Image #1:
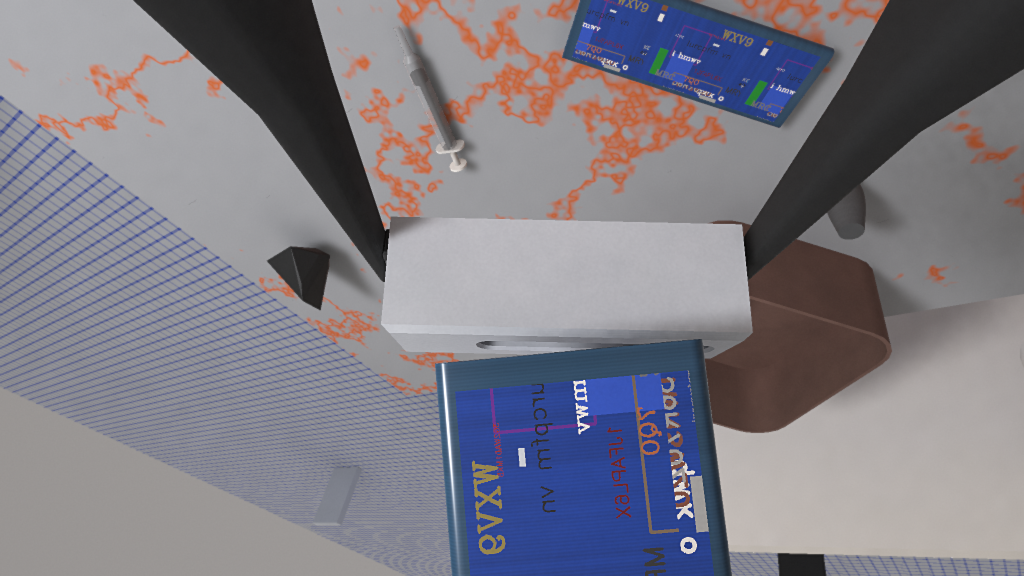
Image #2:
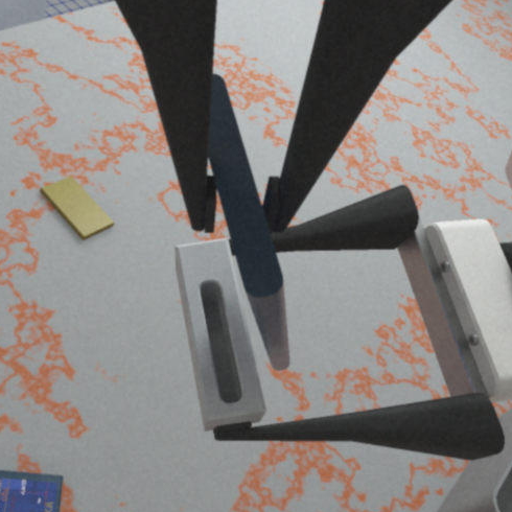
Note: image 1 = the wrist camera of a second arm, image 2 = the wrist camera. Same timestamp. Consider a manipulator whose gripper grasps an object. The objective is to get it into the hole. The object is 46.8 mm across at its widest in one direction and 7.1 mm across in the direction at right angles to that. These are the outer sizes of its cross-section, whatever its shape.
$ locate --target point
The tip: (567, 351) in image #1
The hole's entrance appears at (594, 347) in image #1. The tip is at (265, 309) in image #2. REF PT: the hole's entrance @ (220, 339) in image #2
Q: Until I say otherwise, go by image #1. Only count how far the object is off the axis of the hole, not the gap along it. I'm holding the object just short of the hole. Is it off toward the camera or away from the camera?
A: It's off toward the camera.

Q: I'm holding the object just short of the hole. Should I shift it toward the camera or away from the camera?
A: I should shift it away from the camera.

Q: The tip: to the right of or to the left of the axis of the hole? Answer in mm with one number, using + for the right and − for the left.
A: -5

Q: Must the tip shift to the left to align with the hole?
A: no

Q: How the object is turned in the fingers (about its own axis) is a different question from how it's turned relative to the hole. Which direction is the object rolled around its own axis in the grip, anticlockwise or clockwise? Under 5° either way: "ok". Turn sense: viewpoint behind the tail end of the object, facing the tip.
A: anticlockwise

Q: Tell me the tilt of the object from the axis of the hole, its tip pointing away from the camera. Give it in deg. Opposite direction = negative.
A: -12
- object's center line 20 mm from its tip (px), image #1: (578, 467)
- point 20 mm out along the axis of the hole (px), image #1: (596, 446)
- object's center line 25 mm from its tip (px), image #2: (261, 294)
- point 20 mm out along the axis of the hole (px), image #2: (223, 322)
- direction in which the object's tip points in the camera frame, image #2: [0.18, 0.29, 0.94]
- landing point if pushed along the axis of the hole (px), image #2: (264, 313)
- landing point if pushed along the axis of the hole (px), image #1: (566, 326)

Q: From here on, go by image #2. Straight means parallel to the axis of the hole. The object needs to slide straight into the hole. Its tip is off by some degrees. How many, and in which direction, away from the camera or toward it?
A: 11 degrees, away from the camera.
